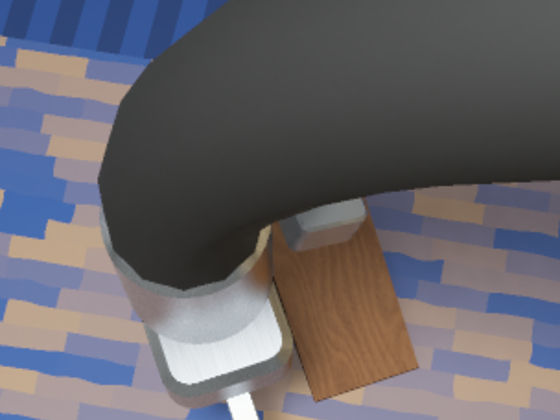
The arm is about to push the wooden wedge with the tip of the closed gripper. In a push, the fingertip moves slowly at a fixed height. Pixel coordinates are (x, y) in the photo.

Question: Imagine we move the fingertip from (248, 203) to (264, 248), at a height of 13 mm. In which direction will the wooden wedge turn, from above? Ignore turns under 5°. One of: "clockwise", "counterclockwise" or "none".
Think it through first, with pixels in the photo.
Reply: In the photo, it goes mostly down.
The center of mass is at (330, 279).
The push's line passes left of the center of mass.
Pushing down, left of the center of mass, turns it counterclockwise.
Answer: counterclockwise
